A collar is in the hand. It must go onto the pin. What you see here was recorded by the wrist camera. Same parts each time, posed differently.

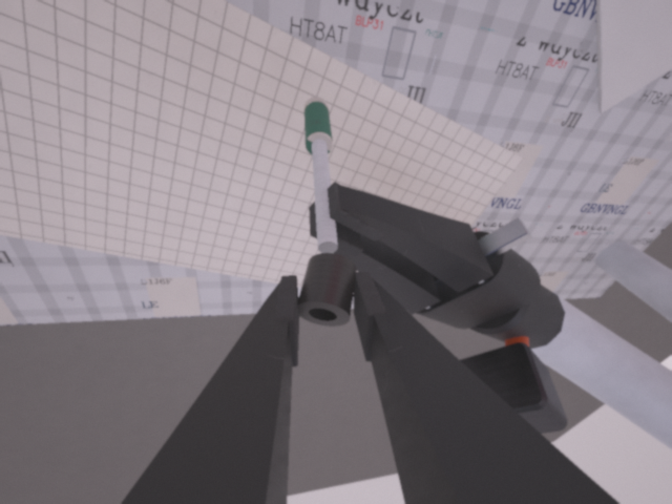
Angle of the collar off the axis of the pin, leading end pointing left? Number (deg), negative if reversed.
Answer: -14

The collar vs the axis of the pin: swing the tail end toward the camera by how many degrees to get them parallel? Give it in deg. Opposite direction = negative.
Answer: 0

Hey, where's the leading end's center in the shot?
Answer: (332, 267)

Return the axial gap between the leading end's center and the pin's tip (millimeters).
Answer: 7.1 mm

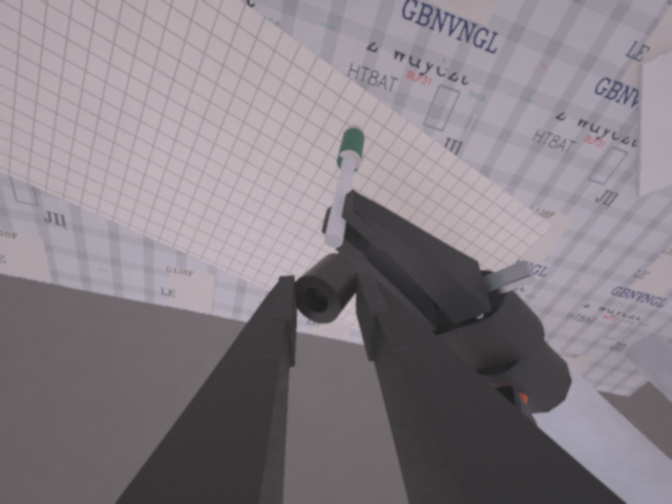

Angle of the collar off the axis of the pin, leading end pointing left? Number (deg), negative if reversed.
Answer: -21

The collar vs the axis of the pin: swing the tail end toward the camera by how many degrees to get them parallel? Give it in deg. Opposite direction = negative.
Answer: -17

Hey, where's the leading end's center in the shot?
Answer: (339, 274)

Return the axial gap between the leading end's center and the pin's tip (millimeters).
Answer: 15.4 mm

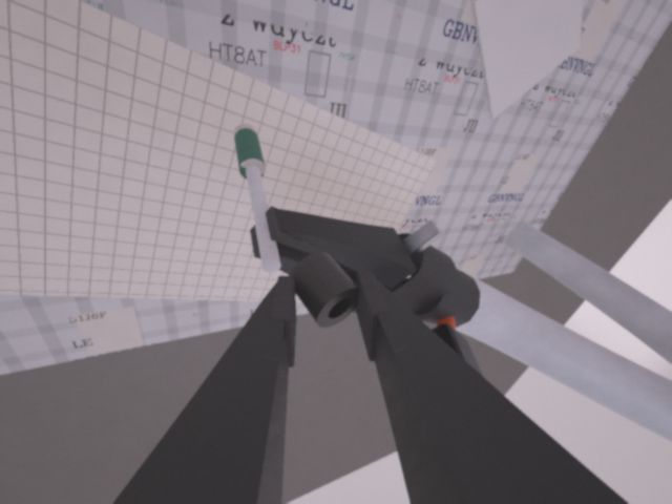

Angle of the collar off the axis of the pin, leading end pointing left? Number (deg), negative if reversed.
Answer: 18

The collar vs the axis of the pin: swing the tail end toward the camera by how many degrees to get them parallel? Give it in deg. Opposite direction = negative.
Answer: -5

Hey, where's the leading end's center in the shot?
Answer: (310, 271)

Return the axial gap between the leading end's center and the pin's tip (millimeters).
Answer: 14.3 mm

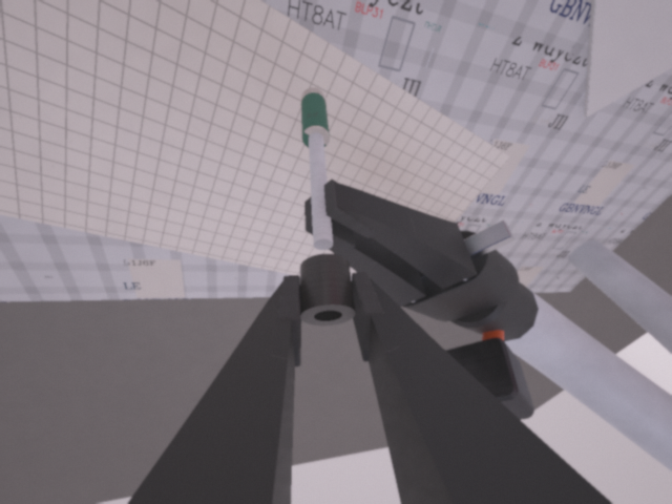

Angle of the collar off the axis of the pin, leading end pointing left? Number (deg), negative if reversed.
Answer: 0

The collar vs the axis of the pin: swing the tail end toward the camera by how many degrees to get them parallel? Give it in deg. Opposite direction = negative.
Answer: 0

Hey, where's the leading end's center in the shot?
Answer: (324, 266)

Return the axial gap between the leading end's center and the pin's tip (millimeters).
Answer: 10.0 mm

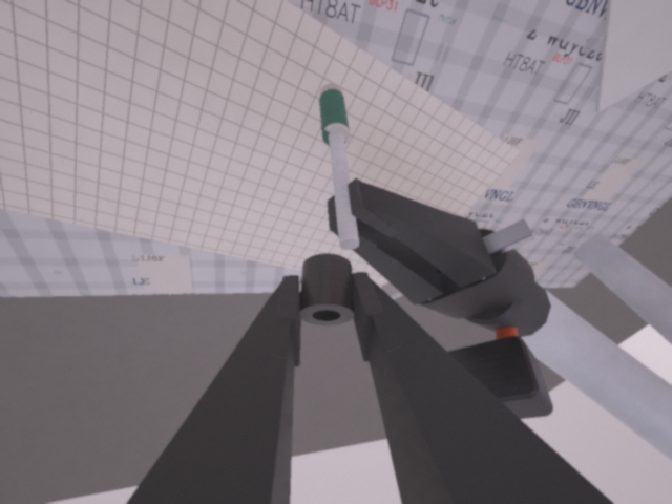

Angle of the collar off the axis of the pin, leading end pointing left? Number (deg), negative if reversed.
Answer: -4

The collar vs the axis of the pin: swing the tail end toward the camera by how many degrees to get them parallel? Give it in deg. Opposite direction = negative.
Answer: -2

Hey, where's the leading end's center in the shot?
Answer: (327, 266)

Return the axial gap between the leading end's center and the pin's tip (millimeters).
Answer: 9.0 mm

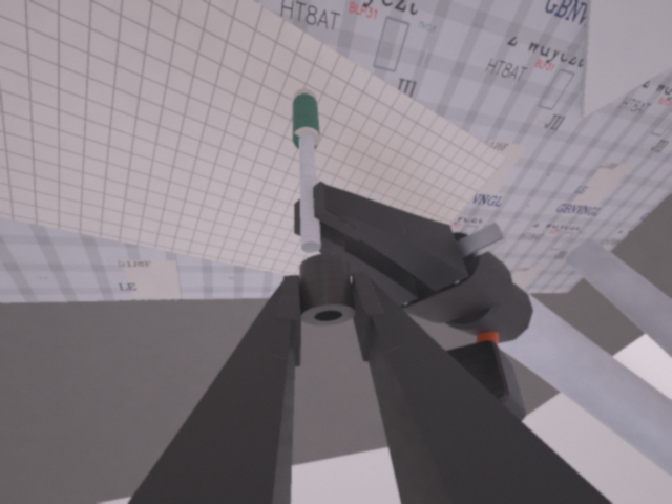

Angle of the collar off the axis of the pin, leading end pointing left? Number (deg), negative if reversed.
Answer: 1

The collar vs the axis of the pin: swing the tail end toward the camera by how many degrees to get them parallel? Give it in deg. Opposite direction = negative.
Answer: 0

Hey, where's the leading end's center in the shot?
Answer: (324, 266)

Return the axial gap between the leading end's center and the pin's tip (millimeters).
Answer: 8.9 mm

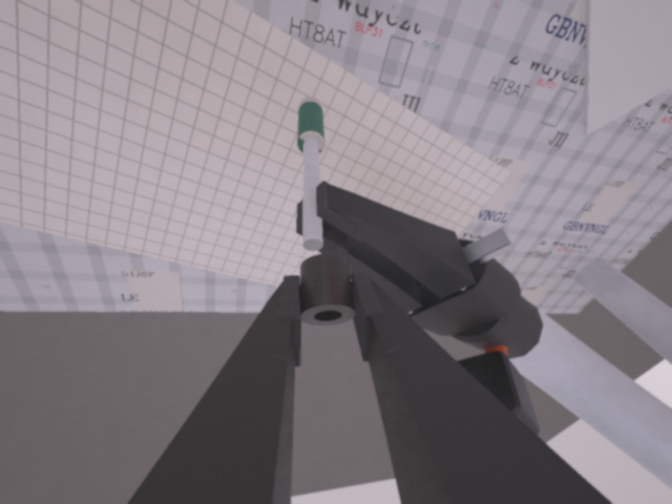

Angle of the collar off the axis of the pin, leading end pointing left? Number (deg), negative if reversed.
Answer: 1

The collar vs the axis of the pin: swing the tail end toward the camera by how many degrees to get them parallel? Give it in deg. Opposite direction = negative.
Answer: 4

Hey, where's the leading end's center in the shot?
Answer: (324, 266)

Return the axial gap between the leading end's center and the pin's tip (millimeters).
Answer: 7.9 mm

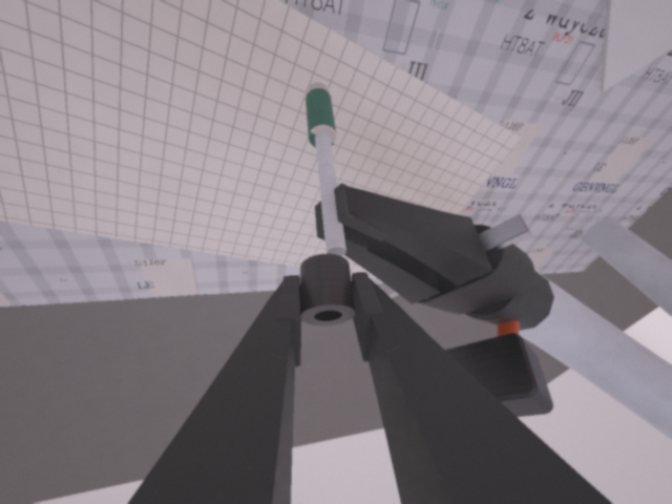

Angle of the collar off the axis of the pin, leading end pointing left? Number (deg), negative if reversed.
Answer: -1

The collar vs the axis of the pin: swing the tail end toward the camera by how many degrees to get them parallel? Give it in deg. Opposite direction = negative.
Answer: -3

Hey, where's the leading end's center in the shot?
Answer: (324, 266)

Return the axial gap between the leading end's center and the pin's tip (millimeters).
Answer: 5.7 mm
